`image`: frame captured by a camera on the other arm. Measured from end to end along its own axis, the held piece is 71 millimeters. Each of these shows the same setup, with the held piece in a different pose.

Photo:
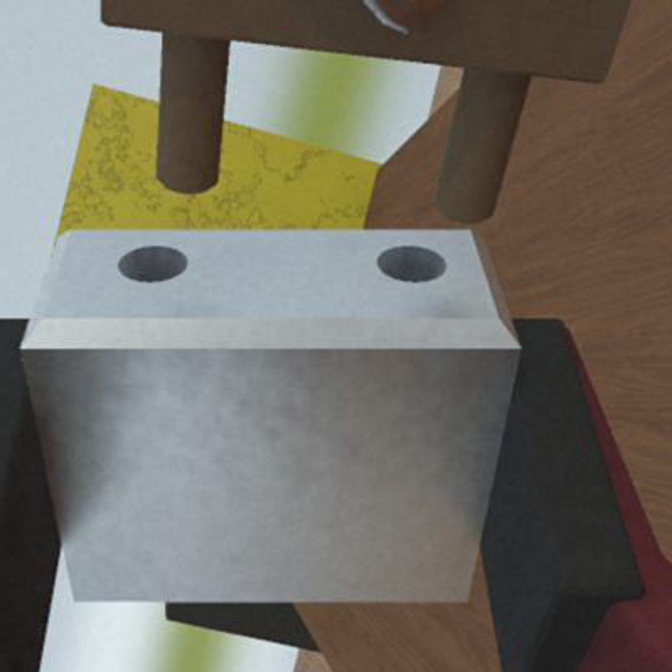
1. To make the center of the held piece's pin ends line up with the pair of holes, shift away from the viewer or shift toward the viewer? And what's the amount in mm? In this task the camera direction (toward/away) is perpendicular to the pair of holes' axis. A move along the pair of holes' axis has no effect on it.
Away, 2 mm
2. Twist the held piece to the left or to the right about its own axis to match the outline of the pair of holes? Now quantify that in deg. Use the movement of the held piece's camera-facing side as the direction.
0 degrees
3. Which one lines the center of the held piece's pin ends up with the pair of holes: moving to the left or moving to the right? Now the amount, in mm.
Left, 4 mm
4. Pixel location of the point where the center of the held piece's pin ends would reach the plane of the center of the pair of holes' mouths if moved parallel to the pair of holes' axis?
[322, 273]
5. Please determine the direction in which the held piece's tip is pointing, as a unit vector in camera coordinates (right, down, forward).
[-0.11, 0.80, 0.59]
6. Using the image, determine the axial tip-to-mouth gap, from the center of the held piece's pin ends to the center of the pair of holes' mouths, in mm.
8 mm

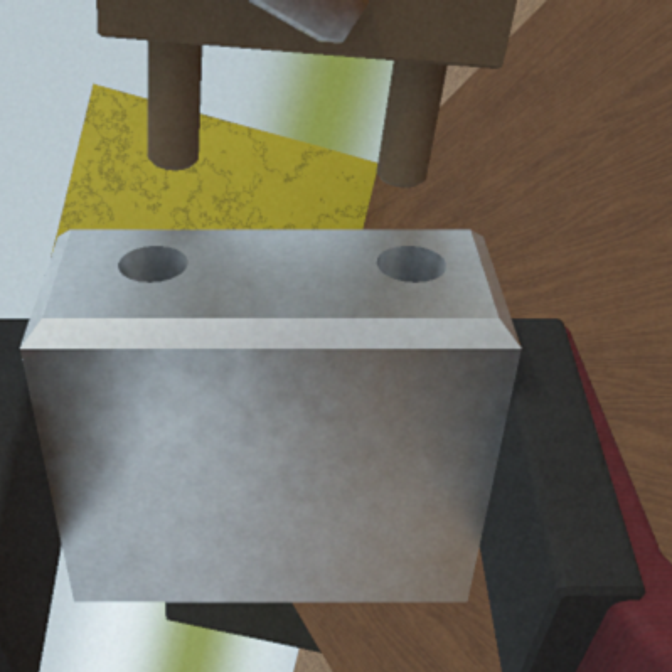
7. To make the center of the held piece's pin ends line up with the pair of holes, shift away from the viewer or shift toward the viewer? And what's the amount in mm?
Toward, 17 mm
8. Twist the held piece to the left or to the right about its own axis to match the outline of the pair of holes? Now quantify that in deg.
0 degrees
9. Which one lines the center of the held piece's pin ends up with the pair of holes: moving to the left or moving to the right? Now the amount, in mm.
0 mm
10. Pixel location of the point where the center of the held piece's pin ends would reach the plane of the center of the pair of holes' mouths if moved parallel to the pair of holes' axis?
[287, 182]
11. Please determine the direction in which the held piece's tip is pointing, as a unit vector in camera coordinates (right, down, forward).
[-0.08, 0.79, 0.60]
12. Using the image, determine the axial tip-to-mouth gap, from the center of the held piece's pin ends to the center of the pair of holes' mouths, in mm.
1 mm

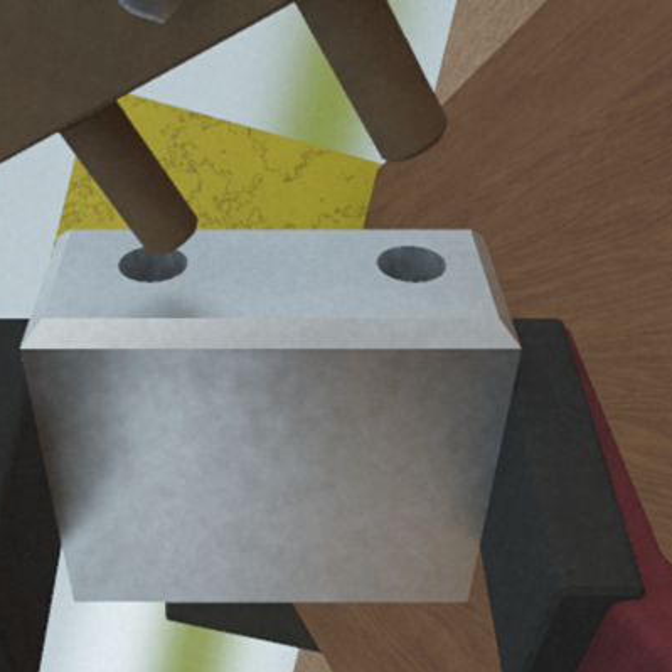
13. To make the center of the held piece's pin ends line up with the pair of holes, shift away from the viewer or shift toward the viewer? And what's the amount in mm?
Away, 8 mm
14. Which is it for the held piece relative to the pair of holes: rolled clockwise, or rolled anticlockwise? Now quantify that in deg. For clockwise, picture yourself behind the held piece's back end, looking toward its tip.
Clockwise, 22 degrees
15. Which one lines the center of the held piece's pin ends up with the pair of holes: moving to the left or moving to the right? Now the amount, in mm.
0 mm
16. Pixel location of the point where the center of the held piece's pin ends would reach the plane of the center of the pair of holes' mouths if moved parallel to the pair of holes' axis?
[284, 309]
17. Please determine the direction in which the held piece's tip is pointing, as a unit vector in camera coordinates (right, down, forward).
[0.52, 0.71, 0.47]
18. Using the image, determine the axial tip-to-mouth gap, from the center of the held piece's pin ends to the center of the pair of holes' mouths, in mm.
11 mm

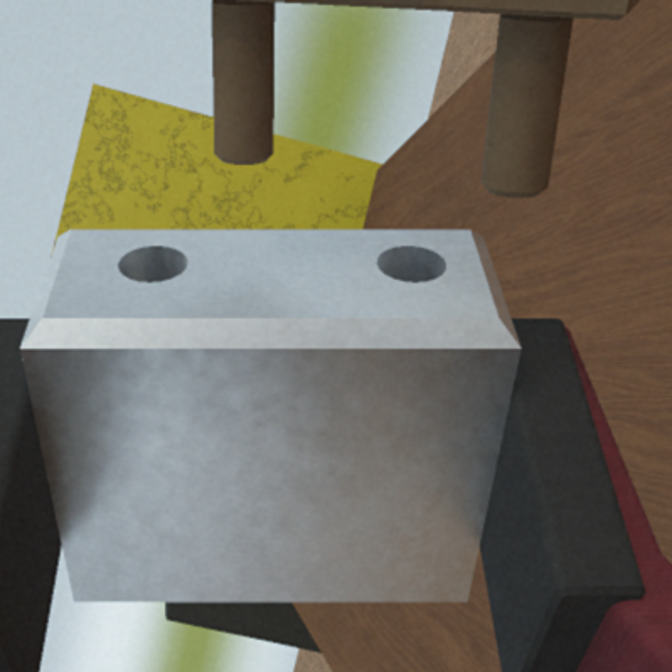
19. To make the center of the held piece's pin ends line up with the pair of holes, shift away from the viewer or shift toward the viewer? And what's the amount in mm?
Away, 1 mm
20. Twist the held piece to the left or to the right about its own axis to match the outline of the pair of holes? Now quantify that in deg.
Right, 24 degrees
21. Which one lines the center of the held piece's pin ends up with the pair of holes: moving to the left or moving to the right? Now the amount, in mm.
Left, 8 mm
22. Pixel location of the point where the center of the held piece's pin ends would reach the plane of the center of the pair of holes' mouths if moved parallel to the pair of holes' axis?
[364, 272]
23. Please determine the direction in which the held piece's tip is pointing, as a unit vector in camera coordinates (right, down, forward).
[-0.01, 0.88, 0.48]
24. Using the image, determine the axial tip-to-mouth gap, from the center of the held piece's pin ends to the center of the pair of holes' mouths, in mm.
10 mm

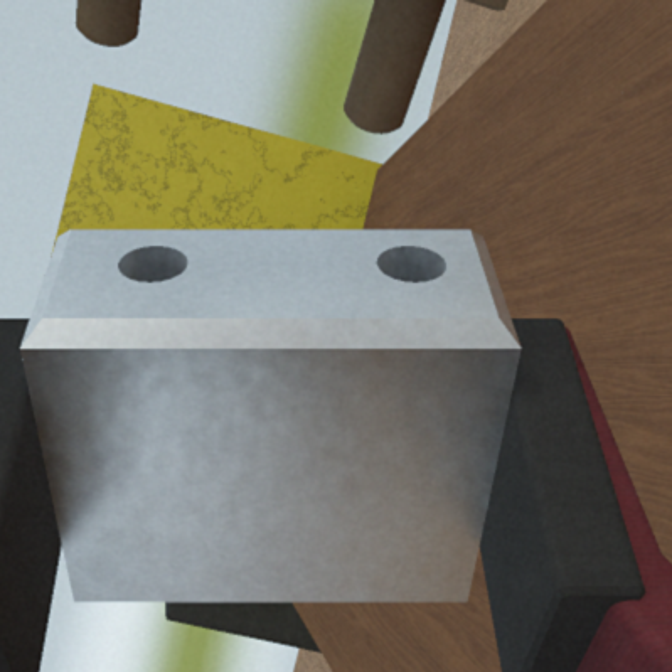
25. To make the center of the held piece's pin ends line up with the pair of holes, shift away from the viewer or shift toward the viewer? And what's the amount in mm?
Toward, 5 mm
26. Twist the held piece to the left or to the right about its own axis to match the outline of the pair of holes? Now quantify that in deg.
Right, 13 degrees
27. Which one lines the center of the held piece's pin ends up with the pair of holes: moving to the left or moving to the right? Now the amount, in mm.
Right, 4 mm
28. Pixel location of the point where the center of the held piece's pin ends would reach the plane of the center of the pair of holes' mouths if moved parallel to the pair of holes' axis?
[242, 238]
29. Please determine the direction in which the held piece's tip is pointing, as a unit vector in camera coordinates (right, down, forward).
[-0.21, 0.67, 0.71]
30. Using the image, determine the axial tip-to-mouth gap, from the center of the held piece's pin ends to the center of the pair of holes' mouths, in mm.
16 mm

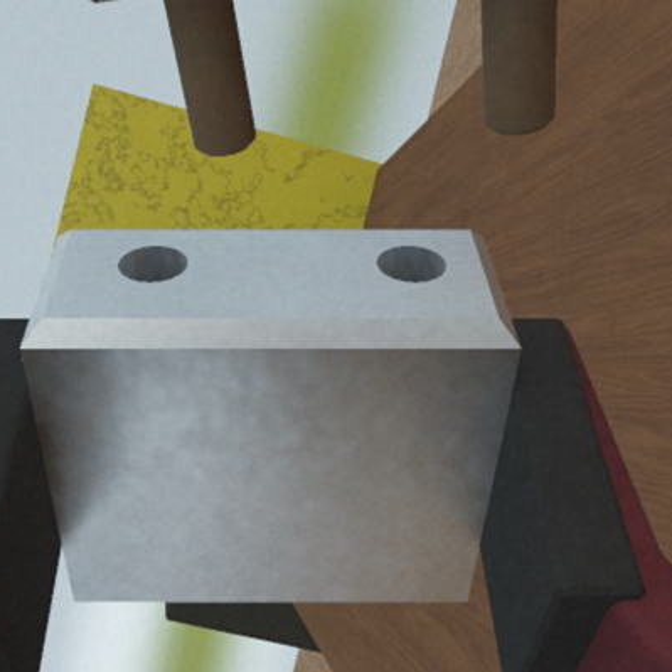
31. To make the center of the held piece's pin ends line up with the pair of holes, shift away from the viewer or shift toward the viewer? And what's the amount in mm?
Away, 2 mm
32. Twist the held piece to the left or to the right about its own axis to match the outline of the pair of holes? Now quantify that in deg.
Right, 12 degrees
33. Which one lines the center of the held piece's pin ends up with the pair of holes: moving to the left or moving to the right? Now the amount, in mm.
Left, 7 mm
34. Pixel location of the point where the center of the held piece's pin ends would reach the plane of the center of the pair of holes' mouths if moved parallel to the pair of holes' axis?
[356, 279]
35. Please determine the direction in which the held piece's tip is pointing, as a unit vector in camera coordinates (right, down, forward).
[0.16, 0.80, 0.58]
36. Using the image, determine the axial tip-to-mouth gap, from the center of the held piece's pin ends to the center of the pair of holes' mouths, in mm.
14 mm

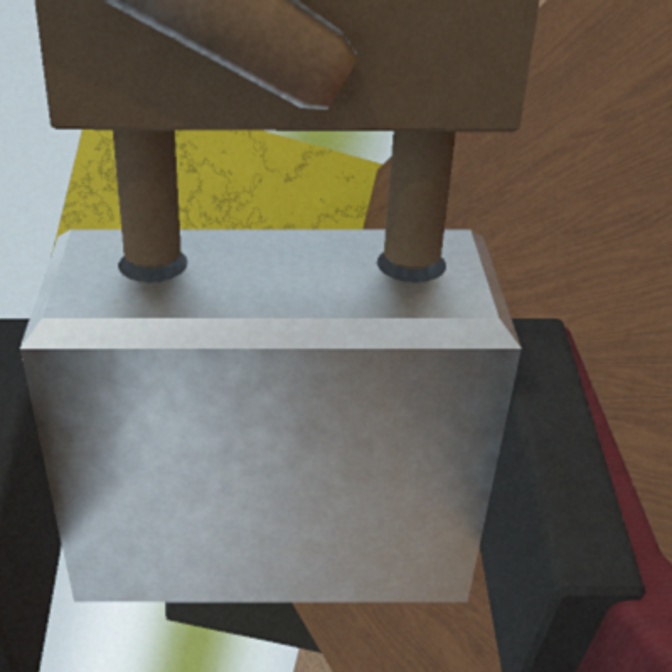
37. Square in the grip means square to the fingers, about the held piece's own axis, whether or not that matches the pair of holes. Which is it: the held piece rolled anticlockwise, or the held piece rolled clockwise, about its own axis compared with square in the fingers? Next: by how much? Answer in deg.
Anticlockwise, 1 degree
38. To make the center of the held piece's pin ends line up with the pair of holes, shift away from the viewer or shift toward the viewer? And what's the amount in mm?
0 mm
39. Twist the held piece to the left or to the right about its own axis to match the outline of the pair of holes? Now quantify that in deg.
0 degrees
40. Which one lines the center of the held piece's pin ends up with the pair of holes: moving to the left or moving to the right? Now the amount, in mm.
0 mm
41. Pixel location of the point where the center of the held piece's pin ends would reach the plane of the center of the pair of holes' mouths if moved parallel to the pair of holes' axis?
[282, 262]
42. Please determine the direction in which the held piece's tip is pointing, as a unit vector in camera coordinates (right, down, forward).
[0.00, 0.82, 0.57]
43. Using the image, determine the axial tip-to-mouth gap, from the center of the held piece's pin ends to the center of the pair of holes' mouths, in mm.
0 mm

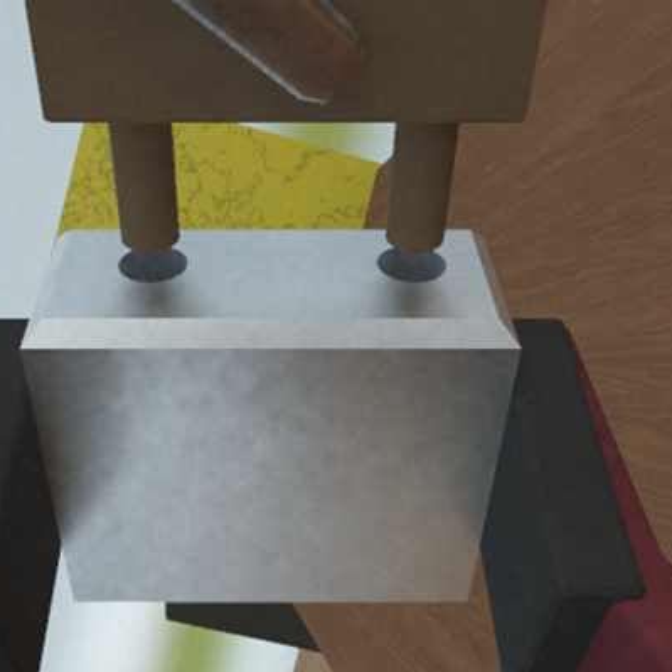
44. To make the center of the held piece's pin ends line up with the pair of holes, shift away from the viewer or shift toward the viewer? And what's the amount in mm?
0 mm
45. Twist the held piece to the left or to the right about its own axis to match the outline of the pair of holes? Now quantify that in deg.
0 degrees
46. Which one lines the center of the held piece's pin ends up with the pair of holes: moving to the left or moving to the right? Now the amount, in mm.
0 mm
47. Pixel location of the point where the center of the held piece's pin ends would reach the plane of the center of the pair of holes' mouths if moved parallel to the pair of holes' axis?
[282, 263]
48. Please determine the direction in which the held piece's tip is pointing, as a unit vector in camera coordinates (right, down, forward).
[0.00, 0.76, 0.65]
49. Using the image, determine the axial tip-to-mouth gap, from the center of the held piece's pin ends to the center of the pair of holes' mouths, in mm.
2 mm
